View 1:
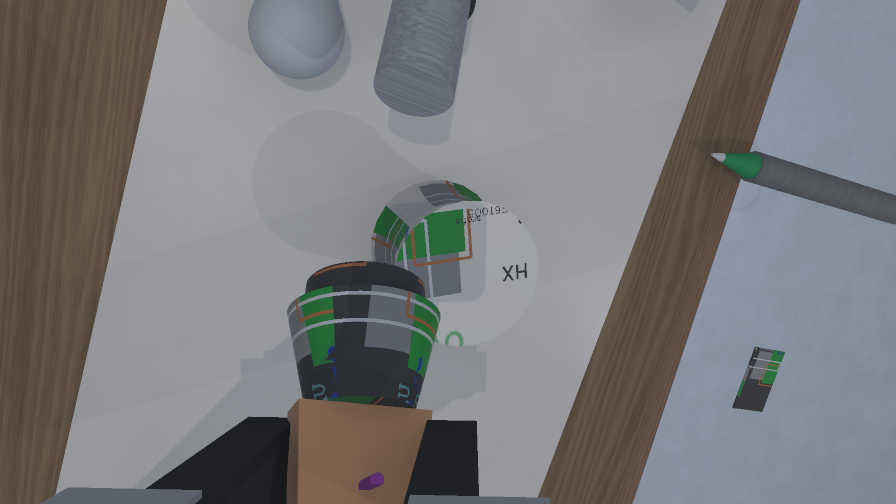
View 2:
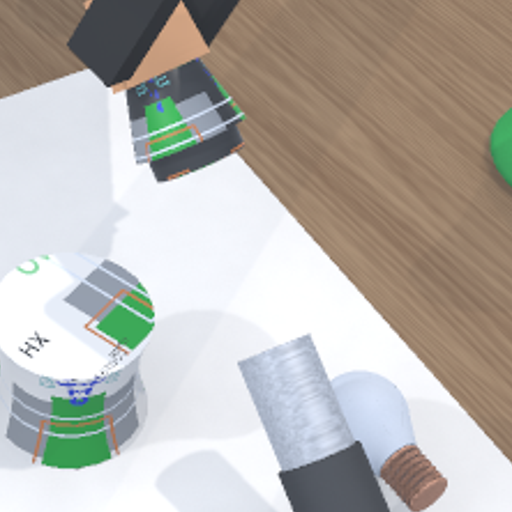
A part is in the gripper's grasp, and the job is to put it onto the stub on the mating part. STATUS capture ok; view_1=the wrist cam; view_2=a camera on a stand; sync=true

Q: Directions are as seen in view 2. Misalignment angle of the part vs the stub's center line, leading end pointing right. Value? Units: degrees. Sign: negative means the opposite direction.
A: 1
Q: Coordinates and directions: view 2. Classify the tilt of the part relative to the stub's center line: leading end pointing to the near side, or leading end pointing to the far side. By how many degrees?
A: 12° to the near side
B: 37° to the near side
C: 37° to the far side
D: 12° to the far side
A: D
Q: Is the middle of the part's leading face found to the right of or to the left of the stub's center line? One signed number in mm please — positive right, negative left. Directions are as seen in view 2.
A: 1.5
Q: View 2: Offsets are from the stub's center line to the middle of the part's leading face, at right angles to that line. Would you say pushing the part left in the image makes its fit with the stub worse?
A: No
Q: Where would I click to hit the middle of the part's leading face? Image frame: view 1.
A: x=366, y=288
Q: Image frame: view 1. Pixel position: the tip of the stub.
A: x=413, y=92
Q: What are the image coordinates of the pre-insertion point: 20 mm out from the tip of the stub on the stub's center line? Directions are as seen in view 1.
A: x=402, y=146
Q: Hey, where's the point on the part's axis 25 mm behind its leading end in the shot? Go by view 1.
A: x=362, y=378
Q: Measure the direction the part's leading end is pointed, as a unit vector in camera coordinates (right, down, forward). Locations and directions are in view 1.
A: [-0.03, -0.87, 0.49]
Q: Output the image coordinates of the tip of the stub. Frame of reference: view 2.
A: x=273, y=348
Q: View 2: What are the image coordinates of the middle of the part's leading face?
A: x=201, y=163
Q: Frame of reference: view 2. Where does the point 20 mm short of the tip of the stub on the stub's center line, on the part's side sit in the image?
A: x=249, y=291
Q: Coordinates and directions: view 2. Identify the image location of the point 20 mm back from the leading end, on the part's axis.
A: x=177, y=109
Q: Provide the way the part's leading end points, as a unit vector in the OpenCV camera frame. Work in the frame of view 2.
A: [0.40, 0.91, 0.08]
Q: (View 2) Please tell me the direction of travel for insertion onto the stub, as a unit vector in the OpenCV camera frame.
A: [0.37, 0.92, -0.13]
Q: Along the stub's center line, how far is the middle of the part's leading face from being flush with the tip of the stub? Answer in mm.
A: 65.9 mm
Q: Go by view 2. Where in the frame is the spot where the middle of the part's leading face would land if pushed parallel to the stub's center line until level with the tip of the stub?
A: x=277, y=346
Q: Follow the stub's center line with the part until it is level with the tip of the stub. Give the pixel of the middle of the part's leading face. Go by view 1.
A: x=407, y=91
